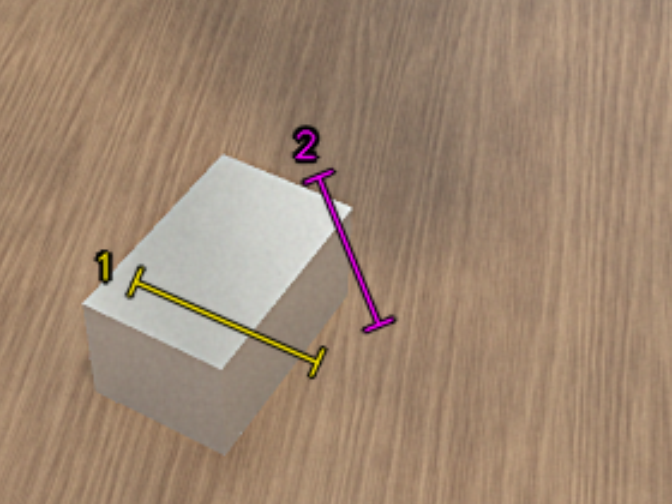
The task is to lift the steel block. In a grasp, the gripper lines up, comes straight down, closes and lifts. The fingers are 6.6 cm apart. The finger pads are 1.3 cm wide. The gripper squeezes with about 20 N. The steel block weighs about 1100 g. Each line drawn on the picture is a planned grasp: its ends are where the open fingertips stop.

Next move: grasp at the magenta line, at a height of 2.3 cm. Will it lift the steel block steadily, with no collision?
No.
